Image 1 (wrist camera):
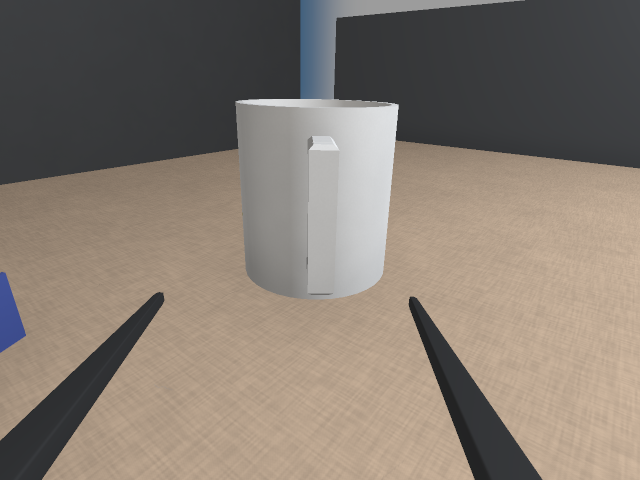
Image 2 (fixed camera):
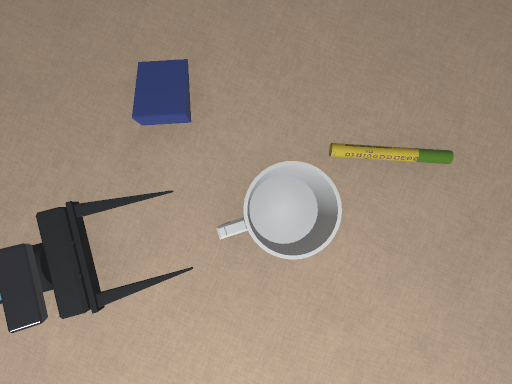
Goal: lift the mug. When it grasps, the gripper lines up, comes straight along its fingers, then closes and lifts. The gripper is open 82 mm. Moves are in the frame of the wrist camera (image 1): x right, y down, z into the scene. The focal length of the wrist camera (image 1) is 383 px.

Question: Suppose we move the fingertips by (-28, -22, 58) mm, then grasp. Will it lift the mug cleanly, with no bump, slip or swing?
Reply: No

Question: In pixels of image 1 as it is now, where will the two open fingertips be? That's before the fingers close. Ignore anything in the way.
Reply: (155, 233) and (323, 236)
